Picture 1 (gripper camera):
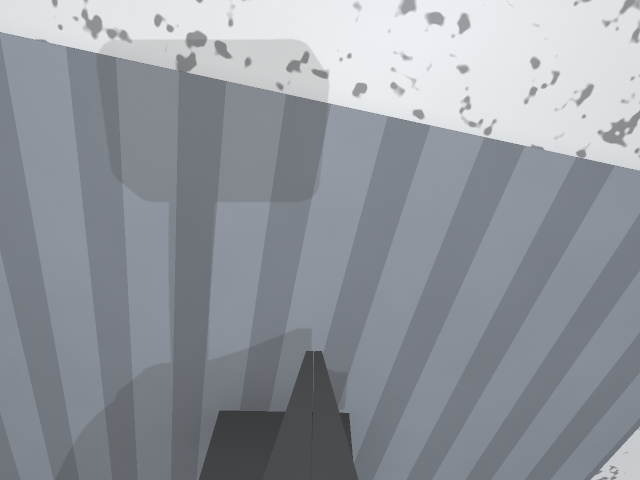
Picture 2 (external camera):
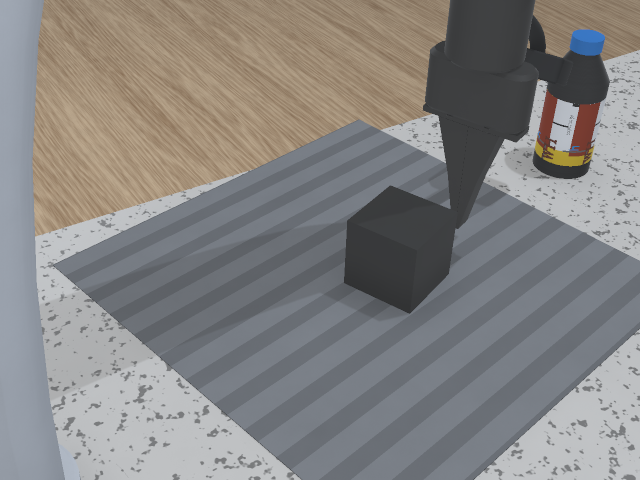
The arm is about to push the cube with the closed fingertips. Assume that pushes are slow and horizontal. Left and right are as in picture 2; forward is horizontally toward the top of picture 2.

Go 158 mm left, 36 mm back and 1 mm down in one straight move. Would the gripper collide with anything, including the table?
Yes.
